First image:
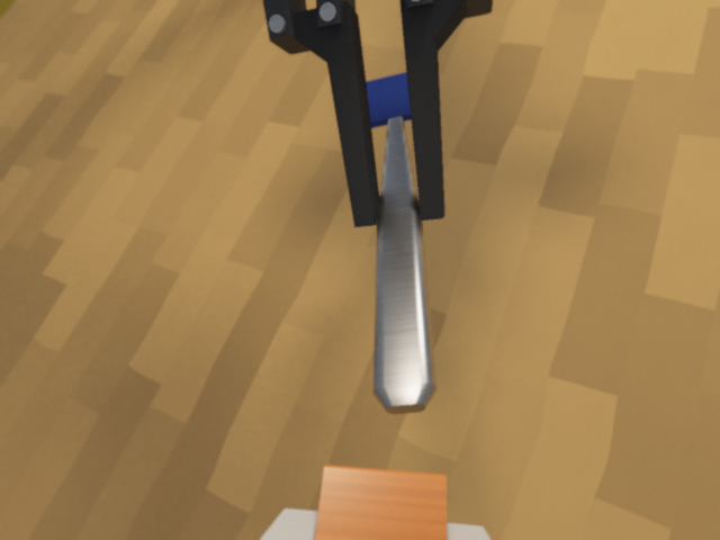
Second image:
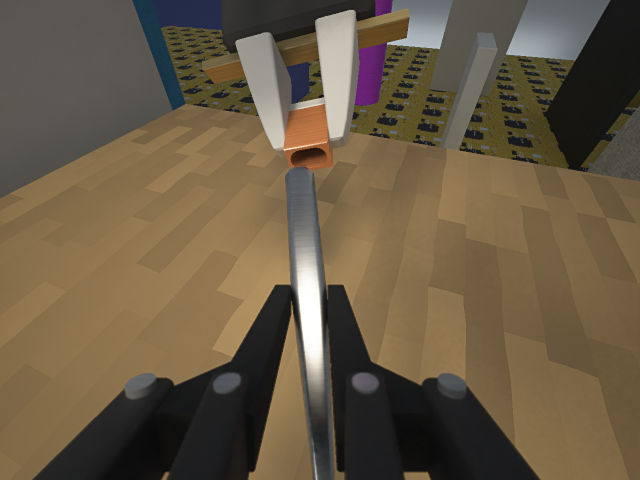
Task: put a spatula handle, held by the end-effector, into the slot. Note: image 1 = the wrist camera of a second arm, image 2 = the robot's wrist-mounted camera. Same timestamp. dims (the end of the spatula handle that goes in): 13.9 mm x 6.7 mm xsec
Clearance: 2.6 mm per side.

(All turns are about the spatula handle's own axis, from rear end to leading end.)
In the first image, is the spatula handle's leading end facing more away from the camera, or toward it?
Toward
